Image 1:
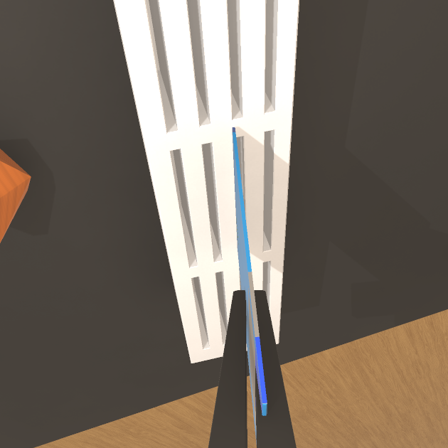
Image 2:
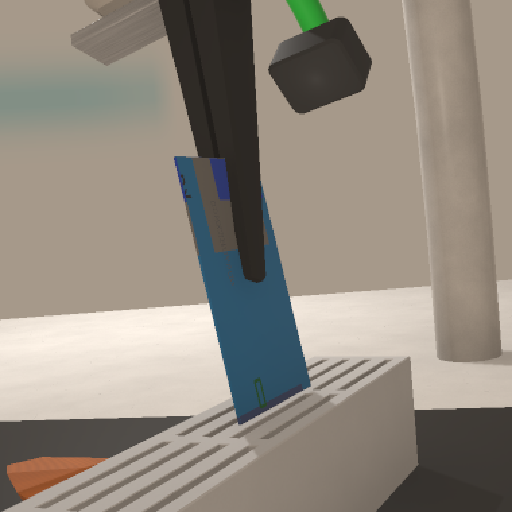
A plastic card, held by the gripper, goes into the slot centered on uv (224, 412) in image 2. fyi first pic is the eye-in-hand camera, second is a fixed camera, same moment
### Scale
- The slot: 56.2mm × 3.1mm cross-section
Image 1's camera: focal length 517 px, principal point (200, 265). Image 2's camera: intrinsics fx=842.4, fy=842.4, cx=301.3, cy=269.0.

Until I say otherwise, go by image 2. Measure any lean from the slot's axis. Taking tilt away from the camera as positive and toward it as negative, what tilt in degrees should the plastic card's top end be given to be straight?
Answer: -5°

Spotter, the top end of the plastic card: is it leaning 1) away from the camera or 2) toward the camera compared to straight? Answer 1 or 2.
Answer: 1

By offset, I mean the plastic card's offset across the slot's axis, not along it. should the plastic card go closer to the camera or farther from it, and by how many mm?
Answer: farther from the camera, 3 mm

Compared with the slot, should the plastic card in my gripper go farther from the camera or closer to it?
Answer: It should go farther from the camera.

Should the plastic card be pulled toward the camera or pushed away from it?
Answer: pushed

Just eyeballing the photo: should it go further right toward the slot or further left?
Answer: It should go further left.

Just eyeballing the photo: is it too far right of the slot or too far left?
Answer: It's too far right.

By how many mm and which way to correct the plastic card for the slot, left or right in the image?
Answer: 19 mm left

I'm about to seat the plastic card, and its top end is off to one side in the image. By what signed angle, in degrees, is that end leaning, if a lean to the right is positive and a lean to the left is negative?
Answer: -9°
